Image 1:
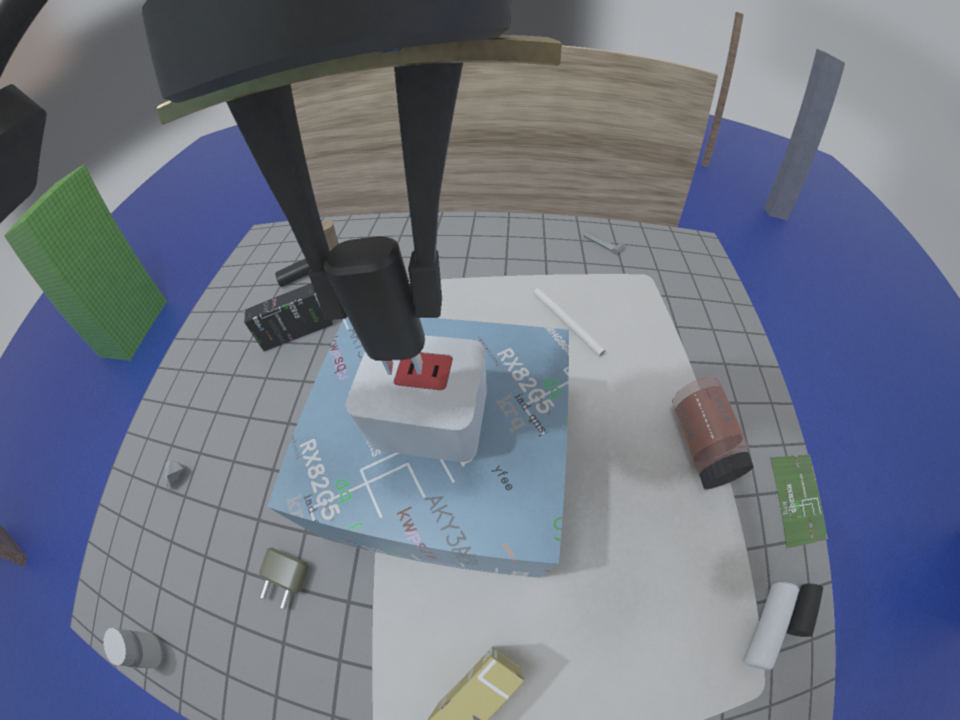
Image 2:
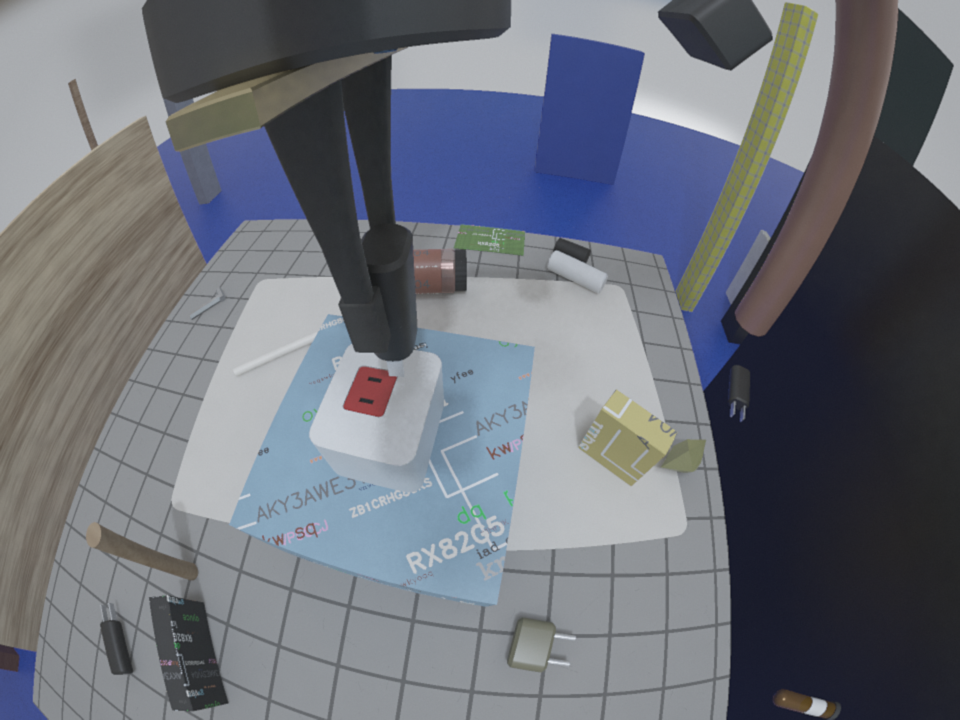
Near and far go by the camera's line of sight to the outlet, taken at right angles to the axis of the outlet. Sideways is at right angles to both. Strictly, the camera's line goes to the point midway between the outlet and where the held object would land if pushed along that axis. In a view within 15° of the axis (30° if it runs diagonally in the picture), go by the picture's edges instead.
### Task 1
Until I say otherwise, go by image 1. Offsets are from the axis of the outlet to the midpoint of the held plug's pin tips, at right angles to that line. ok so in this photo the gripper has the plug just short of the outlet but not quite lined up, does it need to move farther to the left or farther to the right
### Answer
farther to the right
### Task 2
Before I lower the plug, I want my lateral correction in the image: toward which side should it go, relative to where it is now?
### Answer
The right.
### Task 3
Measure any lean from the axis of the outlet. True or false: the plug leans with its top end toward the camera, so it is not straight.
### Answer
True
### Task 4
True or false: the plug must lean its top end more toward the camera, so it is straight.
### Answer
False
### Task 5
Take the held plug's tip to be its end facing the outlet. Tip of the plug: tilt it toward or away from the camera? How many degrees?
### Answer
Toward, 2°
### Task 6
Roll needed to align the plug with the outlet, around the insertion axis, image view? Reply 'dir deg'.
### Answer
cw 8
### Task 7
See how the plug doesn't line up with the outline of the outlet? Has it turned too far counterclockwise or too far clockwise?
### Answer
counterclockwise
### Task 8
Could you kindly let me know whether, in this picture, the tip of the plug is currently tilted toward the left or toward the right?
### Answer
The tip is tilted toward the right.
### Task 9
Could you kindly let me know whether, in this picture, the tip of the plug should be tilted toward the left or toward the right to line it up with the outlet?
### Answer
The tip should be tilted toward the left.
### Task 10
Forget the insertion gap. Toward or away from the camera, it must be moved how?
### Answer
Away from the camera
